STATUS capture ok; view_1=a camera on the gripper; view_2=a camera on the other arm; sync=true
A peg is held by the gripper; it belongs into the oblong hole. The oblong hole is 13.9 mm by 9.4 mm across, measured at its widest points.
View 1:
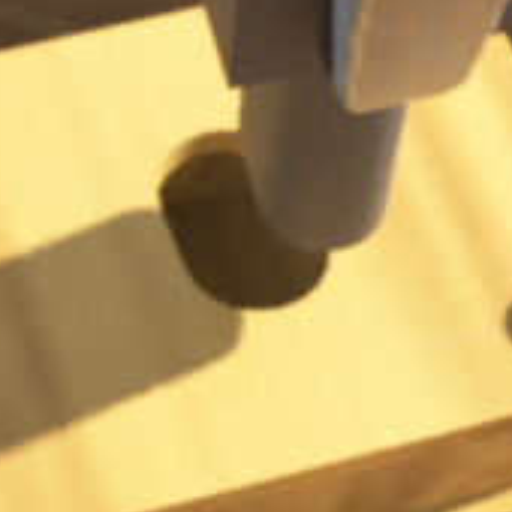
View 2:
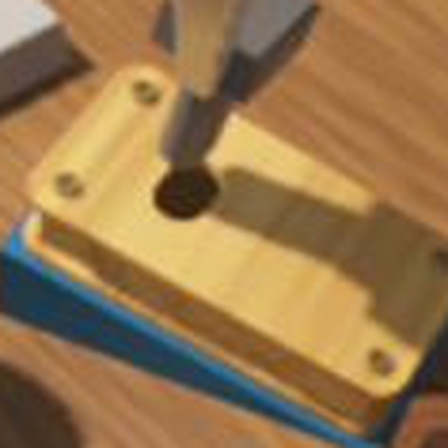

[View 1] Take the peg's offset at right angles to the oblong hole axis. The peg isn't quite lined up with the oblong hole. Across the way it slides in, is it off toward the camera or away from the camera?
toward

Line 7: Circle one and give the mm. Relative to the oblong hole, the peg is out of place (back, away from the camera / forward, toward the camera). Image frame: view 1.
Forward, toward the camera, 1 mm

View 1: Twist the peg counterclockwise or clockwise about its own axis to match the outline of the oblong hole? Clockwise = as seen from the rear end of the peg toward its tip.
counterclockwise

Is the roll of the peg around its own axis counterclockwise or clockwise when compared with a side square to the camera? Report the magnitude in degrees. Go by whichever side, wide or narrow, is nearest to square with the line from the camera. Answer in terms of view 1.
counterclockwise, 23°

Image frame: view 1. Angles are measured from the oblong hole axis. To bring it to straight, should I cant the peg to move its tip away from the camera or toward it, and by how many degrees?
Tip toward the camera, 7°

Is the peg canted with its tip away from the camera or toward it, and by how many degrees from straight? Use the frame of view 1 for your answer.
Tip away from the camera, 7°
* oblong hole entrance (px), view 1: (243, 218)
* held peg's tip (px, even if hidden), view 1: (311, 168)
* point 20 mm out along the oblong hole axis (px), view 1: (276, 14)
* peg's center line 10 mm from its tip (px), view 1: (324, 81)
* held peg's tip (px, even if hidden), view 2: (187, 144)
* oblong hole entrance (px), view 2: (187, 189)
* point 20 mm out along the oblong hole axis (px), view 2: (202, 119)
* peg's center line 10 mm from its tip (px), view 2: (202, 107)
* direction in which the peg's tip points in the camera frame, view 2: [-0.40, 0.48, 0.78]
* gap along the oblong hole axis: 0.8 cm
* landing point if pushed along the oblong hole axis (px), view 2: (181, 171)
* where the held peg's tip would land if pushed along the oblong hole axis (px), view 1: (296, 241)

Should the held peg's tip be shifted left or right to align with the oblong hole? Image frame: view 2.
right
